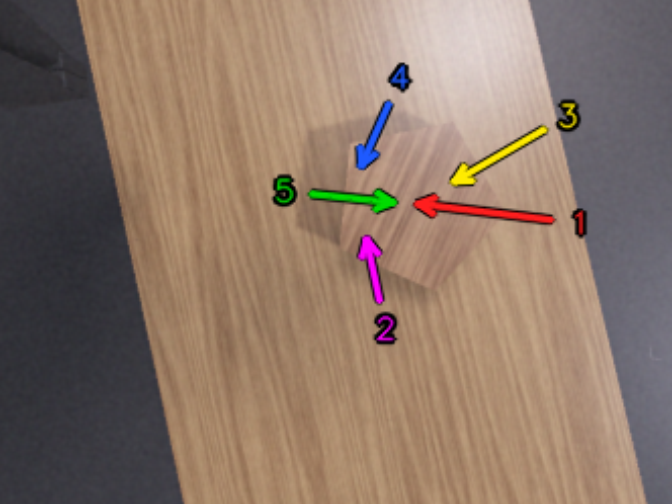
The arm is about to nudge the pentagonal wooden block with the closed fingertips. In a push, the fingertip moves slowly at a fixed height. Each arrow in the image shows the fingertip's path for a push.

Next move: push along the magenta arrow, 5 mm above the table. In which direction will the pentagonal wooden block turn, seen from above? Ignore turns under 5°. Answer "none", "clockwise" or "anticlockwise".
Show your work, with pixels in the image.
The push goes from [379, 300] to [366, 239].
In the image, it goes mostly up.
The center of mass is at [416, 204].
The push's line passes left of the center of mass.
Pushing up, left of the center of mass, turns it clockwise.
Answer: clockwise
